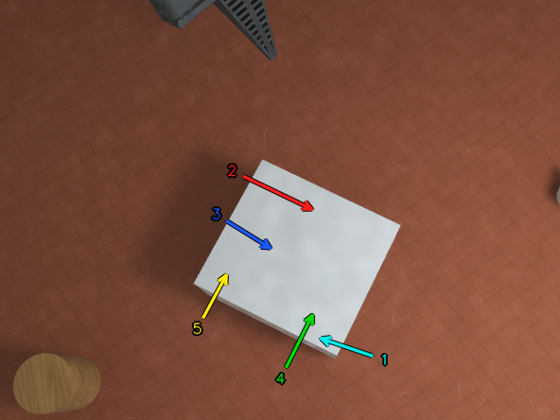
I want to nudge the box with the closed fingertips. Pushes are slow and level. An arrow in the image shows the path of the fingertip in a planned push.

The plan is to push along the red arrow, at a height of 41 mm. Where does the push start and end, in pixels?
From [244, 176] to [311, 208]

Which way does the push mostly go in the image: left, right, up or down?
right

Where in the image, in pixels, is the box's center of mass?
[299, 262]

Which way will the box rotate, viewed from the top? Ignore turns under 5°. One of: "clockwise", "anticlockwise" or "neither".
clockwise
